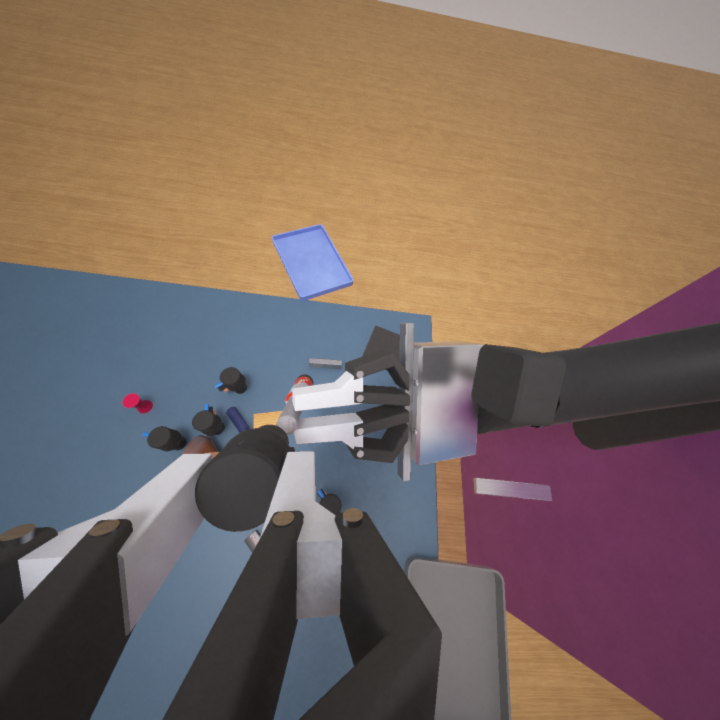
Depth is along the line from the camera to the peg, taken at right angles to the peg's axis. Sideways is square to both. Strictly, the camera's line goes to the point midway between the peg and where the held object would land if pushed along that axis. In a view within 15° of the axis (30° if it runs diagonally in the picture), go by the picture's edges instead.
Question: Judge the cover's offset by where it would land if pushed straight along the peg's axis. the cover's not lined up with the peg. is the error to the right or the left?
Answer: to the left
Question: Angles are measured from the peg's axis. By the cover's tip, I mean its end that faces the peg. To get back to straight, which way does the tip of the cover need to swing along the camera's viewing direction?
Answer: Toward the camera
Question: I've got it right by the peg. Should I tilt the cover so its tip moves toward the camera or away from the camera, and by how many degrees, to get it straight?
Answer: Tip toward the camera, 8°
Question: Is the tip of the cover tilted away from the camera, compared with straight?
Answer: Yes
